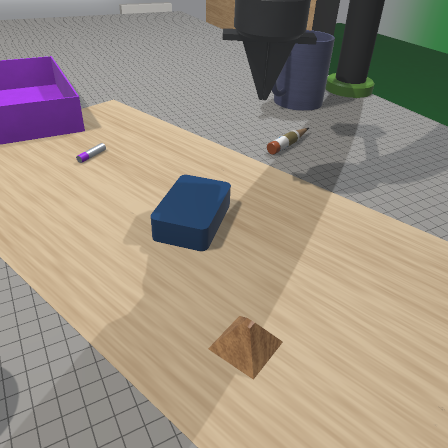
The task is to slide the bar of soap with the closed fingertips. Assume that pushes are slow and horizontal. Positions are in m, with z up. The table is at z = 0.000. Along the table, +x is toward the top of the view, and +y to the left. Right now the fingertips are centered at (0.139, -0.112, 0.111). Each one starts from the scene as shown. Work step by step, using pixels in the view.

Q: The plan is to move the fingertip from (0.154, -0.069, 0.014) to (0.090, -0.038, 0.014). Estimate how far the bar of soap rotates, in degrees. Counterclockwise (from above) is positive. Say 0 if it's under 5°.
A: Center of mass: (193, 210)
Path: (217, 173) to (187, 202)
Looking along the push, its line passes 0.011 m right of the center of mass.
Pushing on the right turns it counterclockwise.
Answer: 17

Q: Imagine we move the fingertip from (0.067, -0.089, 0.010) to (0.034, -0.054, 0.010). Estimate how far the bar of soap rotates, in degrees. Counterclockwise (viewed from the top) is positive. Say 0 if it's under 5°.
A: Center of mass: (193, 210)
Path: (236, 219) to (199, 238)
Looking along the push, its line passes 0.038 m left of the center of mass.
Pushing on the left turns it clockwise.
Answer: -17

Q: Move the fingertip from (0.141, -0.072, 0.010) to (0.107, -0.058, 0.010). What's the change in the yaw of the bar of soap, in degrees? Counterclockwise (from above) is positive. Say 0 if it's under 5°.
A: Center of mass: (193, 210)
Path: (219, 182) to (206, 197)
The line of the push goes through the center of mass.
That leaves almost no lever to turn it.
Answer: 0

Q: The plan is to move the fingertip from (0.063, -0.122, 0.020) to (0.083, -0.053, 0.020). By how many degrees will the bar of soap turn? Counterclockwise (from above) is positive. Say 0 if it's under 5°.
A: Center of mass: (193, 210)
Path: (269, 215) to (201, 201)
Looking along the push, its line passes 0.008 m right of the center of mass.
Pushing on the right turns it counterclockwise.
Answer: 16

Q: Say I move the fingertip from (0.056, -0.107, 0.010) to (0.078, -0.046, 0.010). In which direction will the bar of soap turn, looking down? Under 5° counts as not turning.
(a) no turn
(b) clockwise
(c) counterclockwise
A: Center of mass: (193, 210)
Path: (253, 226) to (194, 212)
Looking along the push, its line passes 0.001 m right of the center of mass.
That leaves almost no lever to turn it.
Answer: a

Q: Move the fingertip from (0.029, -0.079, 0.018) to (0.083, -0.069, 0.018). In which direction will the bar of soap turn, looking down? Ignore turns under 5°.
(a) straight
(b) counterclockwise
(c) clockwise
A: Center of mass: (193, 210)
Path: (226, 236) to (216, 203)
Looking along the push, its line passes 0.025 m right of the center of mass.
Pushing on the right turns it counterclockwise.
Answer: b

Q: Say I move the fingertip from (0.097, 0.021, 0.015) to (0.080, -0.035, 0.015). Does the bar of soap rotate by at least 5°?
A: Center of mass: (193, 210)
Path: (132, 196) to (183, 206)
The line of the push goes through the center of mass.
That leaves almost no lever to turn it.
Answer: No

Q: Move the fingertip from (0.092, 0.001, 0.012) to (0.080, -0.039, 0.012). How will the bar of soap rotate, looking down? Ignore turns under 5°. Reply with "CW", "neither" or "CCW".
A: Center of mass: (193, 210)
Path: (150, 202) to (187, 209)
Looking along the push, its line passes 0.001 m left of the center of mass.
That leaves almost no lever to turn it.
Answer: neither
